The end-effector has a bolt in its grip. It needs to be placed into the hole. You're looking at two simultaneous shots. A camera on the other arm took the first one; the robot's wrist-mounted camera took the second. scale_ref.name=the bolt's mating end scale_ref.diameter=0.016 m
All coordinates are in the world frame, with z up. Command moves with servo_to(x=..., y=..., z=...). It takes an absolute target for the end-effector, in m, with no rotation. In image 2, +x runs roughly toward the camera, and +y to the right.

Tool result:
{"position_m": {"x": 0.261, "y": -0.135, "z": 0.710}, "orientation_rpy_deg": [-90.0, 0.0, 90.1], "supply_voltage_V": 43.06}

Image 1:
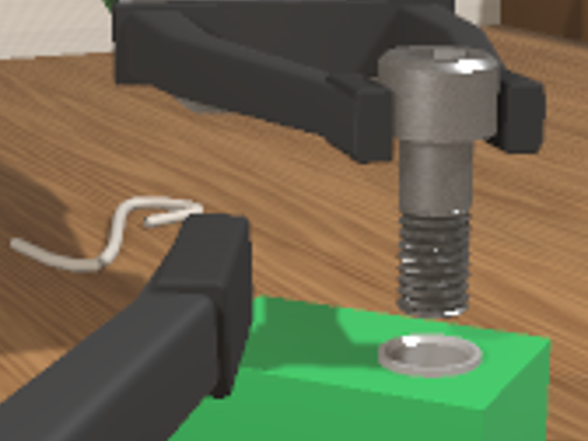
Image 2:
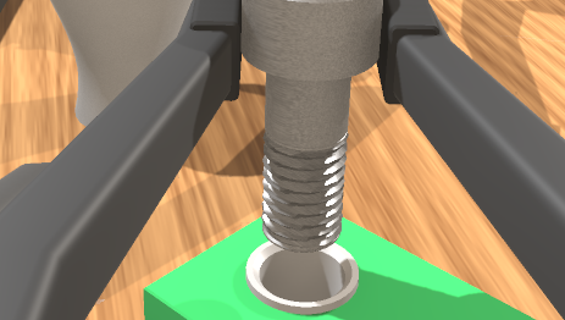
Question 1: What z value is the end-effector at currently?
0.710 m
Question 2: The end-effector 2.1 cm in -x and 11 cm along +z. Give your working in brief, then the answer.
Now at {"x": 0.261, "y": -0.135, "z": 0.710}
Move by {"x": -0.021, "y": 0.000, "z": 0.110}
x: 0.261 - 0.021 = 0.240
y: -0.135 + 0.000 = -0.135
z: 0.710 + 0.110 = 0.820
=> servo_to(x=0.240, y=-0.135, z=0.820)
